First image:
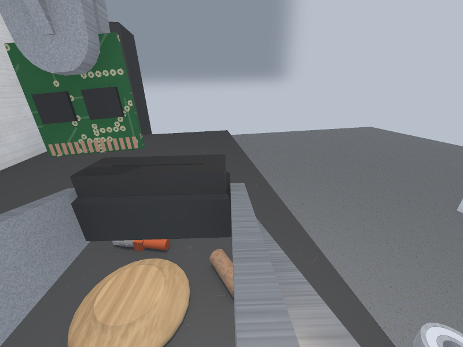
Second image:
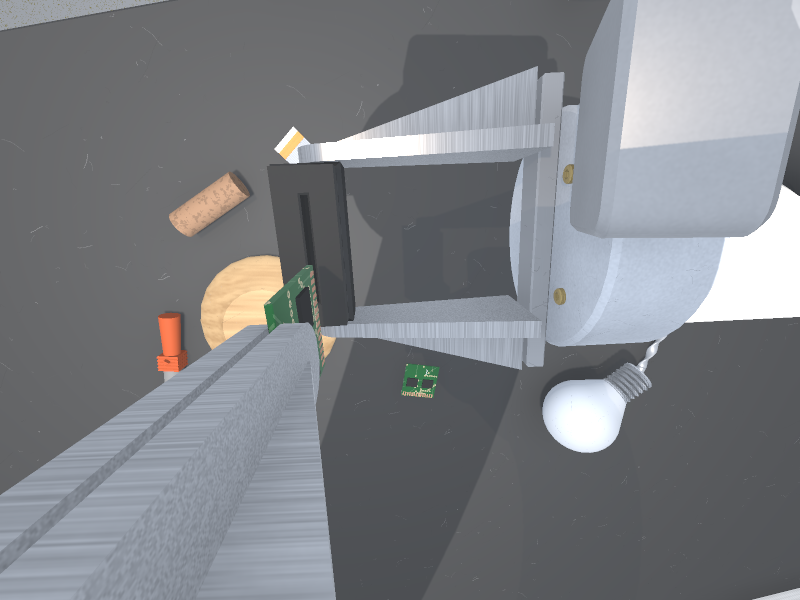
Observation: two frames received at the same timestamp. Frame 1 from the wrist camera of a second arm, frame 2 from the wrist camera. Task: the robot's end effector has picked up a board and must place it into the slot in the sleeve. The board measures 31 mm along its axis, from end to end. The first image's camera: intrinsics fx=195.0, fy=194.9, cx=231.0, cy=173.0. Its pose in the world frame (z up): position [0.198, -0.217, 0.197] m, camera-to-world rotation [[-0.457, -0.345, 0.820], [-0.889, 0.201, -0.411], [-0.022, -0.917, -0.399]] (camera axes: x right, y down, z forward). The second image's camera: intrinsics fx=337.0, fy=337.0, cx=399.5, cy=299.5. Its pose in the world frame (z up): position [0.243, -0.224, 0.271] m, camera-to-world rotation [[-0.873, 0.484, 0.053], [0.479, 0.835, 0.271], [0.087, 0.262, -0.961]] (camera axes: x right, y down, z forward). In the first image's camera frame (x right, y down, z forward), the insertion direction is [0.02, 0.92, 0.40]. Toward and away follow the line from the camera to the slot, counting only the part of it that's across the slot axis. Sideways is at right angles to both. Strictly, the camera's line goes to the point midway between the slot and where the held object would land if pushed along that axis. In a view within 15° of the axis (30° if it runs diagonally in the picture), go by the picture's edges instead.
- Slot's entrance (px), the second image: [309, 251]
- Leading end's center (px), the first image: [97, 152]
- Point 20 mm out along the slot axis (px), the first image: [145, 99]
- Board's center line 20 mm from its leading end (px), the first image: [75, 83]
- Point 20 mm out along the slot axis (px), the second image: [294, 262]
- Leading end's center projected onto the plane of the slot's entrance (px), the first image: [102, 166]
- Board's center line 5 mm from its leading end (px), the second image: [312, 323]
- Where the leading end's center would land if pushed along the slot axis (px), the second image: [319, 311]
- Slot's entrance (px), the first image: [157, 164]
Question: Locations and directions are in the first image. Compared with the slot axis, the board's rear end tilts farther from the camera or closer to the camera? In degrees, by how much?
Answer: Farther, 6°
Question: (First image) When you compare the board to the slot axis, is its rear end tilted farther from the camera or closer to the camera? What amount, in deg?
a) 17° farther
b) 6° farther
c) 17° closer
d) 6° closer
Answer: b
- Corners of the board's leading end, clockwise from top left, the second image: [306, 264], [312, 264], [325, 363], [320, 363]
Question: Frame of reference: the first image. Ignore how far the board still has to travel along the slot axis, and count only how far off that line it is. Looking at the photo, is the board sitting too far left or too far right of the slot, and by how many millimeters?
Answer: Too far left, 16 mm
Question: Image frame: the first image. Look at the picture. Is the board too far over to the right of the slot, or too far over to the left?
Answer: left
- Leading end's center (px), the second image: [316, 316]
